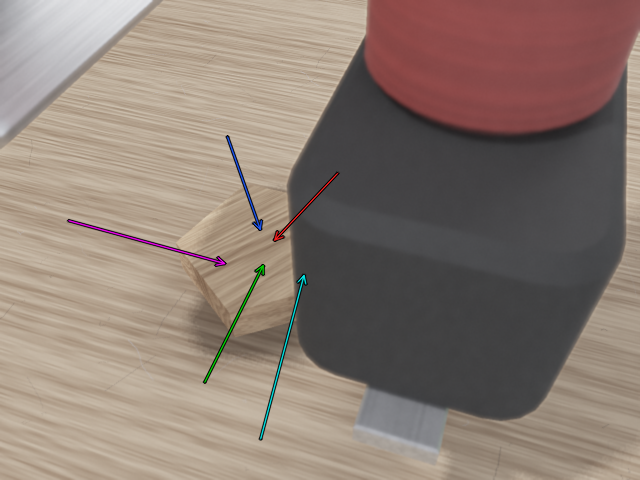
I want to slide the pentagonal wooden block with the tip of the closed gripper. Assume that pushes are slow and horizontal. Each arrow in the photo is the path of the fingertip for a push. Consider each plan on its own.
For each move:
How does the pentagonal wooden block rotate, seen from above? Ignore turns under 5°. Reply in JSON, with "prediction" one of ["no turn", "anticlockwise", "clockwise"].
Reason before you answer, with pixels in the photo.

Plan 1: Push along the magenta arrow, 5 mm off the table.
Center of mass: [267, 255]
Path: [68, 220] to [224, 263]
Looking along the push, its line passes 7 mm right of the center of mass.
Pushing on the right turns it counterclockwise.
Answer: {"prediction": "anticlockwise"}

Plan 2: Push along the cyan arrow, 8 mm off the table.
Center of mass: [267, 255]
Path: [260, 438] to [304, 275]
Looking along the push, its line passes 14 mm right of the center of mass.
Pushing on the right turns it counterclockwise.
Answer: {"prediction": "anticlockwise"}
